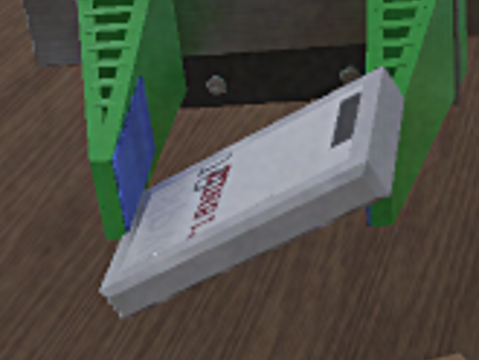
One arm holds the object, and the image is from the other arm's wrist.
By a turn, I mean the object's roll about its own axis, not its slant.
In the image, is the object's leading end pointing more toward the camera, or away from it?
toward

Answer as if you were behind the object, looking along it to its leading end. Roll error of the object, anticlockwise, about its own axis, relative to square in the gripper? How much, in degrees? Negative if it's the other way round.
-28
